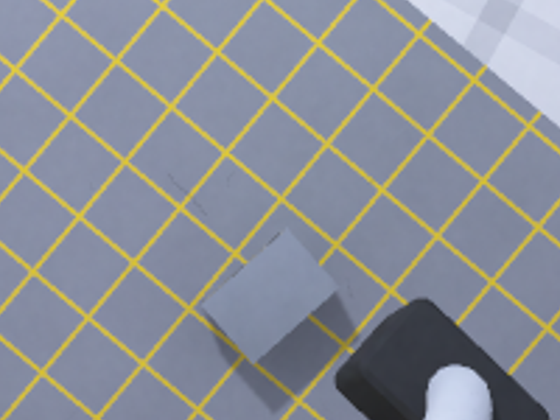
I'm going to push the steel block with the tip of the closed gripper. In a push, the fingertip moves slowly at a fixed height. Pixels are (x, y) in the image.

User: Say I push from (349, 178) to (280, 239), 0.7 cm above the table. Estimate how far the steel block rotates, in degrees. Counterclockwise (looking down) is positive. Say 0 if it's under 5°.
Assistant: 8
